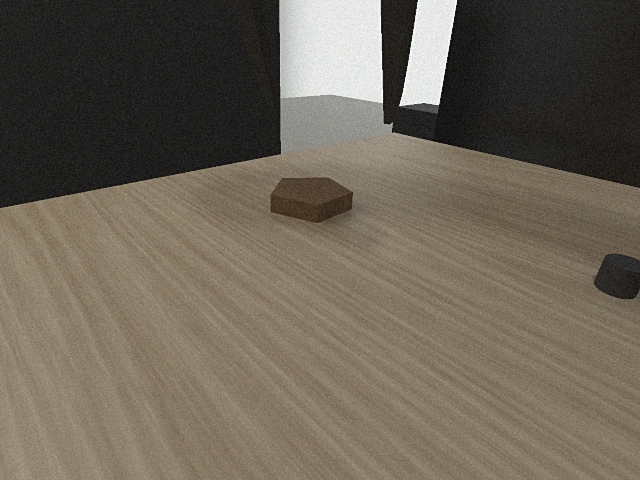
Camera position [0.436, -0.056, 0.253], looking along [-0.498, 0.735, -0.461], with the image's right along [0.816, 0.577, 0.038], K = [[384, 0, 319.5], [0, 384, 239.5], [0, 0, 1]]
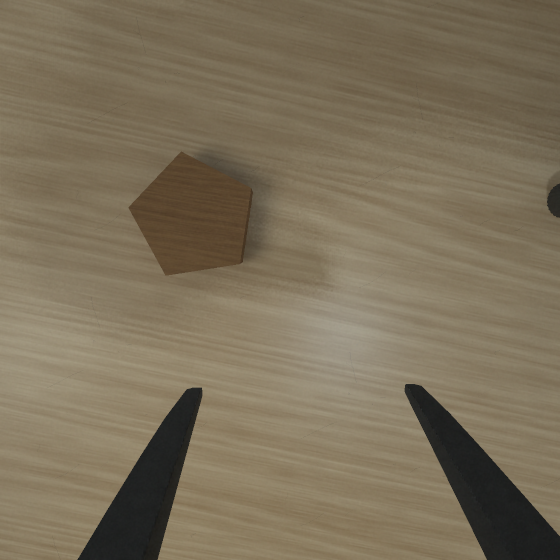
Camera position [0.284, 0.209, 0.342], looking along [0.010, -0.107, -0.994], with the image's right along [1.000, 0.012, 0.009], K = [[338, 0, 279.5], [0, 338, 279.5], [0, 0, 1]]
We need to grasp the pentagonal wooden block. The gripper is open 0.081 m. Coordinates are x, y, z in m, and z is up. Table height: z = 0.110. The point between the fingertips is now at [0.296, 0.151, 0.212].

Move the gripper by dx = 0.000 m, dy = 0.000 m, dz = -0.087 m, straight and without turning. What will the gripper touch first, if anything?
Nothing

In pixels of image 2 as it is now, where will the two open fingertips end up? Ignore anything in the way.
[231, 333] and [355, 331]

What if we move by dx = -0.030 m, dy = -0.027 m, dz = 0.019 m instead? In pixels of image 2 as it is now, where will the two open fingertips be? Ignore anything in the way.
[106, 486] and [337, 482]

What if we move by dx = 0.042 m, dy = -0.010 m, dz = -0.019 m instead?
[303, 394] and [479, 391]

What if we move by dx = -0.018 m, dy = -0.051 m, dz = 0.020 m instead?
[140, 552] and [368, 547]

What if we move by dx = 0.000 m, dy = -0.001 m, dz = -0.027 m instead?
[214, 369] and [383, 366]

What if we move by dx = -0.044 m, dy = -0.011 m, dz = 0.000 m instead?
[93, 417] and [295, 413]

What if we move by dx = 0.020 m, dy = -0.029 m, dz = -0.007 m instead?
[252, 450] and [441, 446]

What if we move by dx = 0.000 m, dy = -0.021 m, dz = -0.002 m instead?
[203, 438] and [400, 435]

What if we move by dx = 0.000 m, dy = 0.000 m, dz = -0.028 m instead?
[214, 365] and [383, 363]
